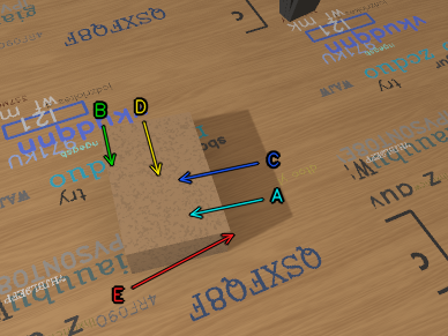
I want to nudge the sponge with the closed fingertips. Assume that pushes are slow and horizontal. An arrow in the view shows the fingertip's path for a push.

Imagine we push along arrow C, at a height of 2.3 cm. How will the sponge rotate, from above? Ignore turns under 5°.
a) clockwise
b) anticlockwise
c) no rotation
c
